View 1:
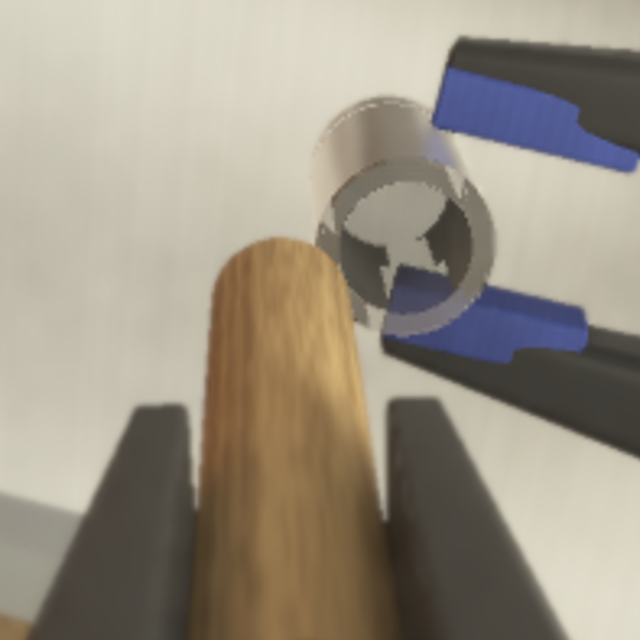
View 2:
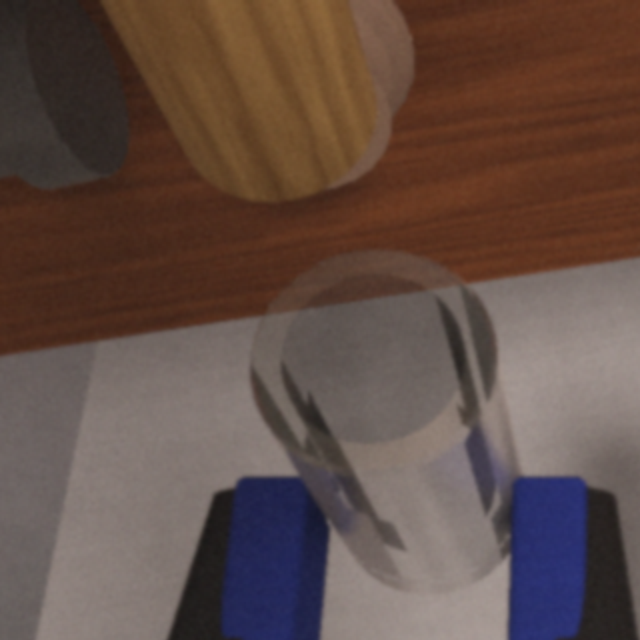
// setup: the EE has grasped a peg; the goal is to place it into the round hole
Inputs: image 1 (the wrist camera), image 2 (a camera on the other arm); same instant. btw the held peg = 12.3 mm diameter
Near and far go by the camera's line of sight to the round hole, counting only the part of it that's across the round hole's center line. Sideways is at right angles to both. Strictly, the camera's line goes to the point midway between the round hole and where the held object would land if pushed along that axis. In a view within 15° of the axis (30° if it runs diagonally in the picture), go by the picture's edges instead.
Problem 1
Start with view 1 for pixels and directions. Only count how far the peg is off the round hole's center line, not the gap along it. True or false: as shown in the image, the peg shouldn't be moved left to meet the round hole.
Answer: True
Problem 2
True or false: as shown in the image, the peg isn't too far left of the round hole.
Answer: False
